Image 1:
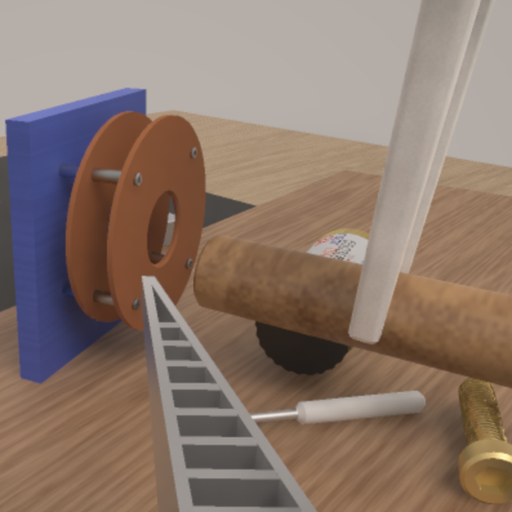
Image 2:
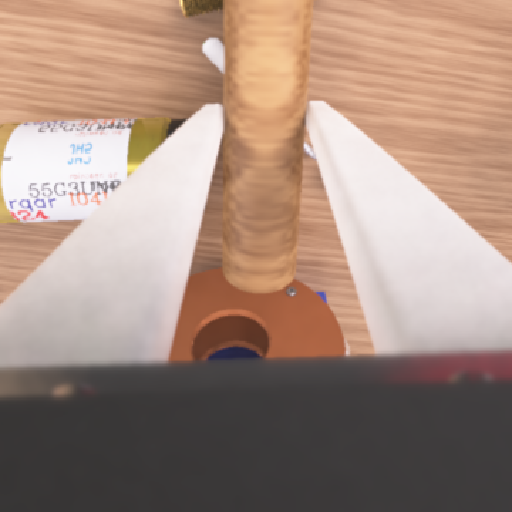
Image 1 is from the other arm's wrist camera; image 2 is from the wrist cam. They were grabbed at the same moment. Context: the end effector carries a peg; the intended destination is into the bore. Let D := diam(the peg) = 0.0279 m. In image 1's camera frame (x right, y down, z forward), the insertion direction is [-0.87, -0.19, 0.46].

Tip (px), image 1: [208, 270]
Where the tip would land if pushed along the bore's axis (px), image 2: [261, 319]
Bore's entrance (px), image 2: [230, 340]
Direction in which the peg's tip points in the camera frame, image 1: [-0.84, -0.24, 0.49]
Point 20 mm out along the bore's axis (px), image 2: [227, 298]
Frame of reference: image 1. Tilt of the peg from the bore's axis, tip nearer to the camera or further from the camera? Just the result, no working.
Further
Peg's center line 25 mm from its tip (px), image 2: [261, 213]
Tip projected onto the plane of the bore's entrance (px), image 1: [150, 259]
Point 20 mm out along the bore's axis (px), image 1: [211, 236]
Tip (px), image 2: [259, 270]
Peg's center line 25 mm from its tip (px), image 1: [271, 285]
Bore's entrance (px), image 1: [164, 229]
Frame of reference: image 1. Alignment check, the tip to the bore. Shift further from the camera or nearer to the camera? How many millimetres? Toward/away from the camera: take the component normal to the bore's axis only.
Further, 8 mm
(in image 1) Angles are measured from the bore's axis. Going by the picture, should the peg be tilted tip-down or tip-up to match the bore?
tip-down
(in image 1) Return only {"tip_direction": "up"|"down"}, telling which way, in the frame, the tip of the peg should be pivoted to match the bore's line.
{"tip_direction": "down"}
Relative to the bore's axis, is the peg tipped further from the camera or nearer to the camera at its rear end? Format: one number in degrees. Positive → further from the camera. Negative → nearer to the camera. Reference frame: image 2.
1
